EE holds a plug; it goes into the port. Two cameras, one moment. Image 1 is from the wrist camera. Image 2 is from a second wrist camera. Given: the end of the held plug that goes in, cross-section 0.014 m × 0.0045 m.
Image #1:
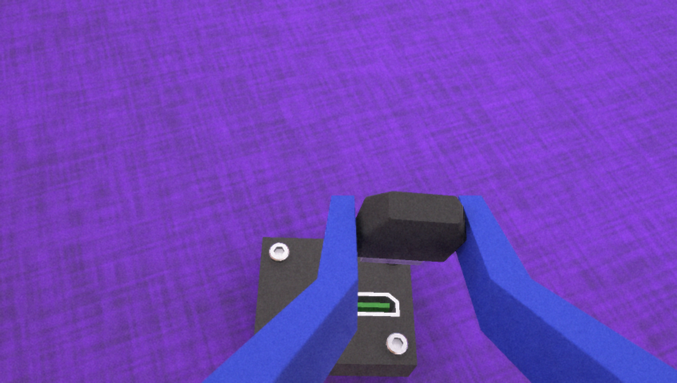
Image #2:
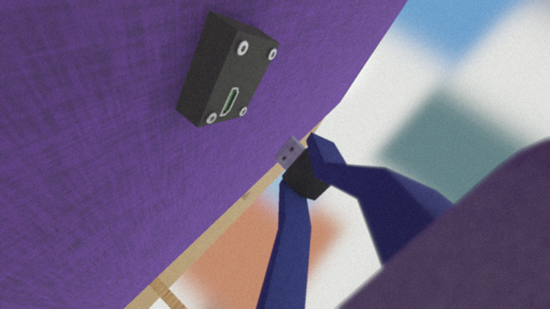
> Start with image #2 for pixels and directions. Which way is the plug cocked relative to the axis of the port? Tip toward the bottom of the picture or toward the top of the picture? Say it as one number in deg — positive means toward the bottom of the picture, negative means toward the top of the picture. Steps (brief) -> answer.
Tip at x=283, y=146
20 mm back along its center line: x=314, y=177
If it were straight, that would be at x=317, y=173
The difference has a component of 5.6 px toward the bottom of the picture
At about 2.22 px/mm, that's 5.6 / 2.22 = 2.5 mm
Its tail end leans asin(2.5 / 20) = 7° that way, so its tip points toward the top of the picture
So: -7
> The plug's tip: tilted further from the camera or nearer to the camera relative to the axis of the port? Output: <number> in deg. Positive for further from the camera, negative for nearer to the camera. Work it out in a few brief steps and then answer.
If it were straight, the plug would be seen about 80° from end-on
It's seen about 77° from end-on
Its tail end leans 80 - 77 = 3° nearer to the camera, so its tip points further from the camera
So: 3
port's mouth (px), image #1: x=370, y=304
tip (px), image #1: x=389, y=254
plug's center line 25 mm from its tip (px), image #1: x=420, y=212
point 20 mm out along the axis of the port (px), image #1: x=379, y=277
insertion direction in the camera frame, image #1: [-0.06, 0.51, 0.86]
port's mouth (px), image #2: x=230, y=101
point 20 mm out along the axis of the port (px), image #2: x=260, y=125
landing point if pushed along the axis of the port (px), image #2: x=229, y=102
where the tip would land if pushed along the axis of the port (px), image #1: x=372, y=305
